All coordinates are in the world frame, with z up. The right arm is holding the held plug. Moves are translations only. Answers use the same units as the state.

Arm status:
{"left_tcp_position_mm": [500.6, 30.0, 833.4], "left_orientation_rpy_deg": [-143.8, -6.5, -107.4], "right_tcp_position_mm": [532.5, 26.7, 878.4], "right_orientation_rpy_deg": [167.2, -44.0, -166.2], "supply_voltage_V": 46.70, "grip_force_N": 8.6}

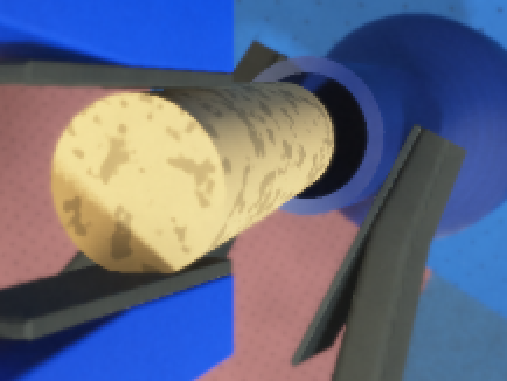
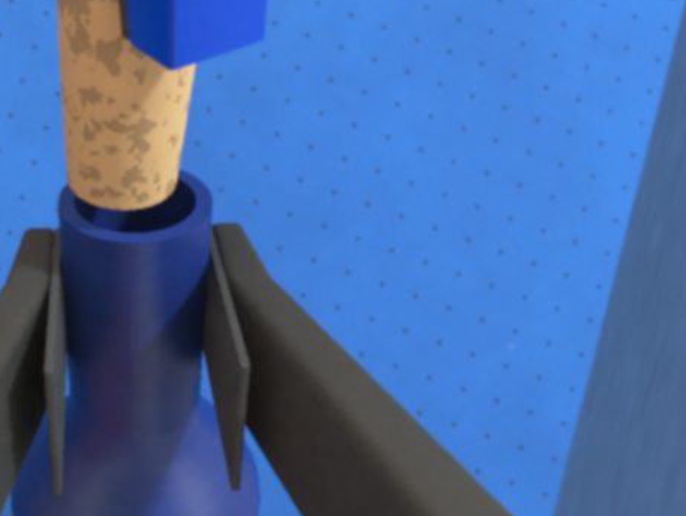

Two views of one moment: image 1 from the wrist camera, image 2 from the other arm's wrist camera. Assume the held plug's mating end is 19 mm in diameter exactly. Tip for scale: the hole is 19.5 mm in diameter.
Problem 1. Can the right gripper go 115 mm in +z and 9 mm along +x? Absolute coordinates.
[541.5, 26.7, 993.4]

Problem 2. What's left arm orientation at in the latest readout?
[-143.8, -6.5, -107.4]
